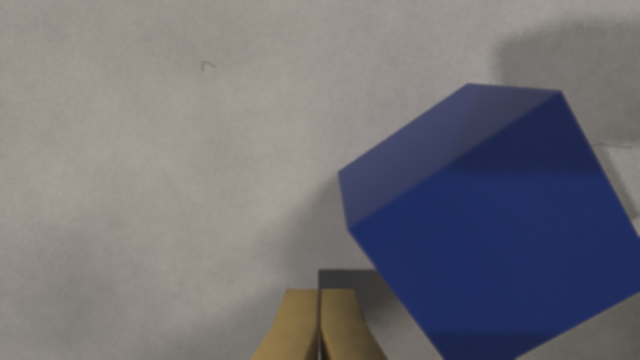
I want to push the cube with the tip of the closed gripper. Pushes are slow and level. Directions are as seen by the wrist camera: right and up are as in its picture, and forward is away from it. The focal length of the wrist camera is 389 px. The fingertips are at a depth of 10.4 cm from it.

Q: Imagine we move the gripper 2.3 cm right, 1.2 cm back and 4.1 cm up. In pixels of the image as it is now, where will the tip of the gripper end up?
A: (417, 169)

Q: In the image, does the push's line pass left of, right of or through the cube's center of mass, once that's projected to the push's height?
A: Left of it

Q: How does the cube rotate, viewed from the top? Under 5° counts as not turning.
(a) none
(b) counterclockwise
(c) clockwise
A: c
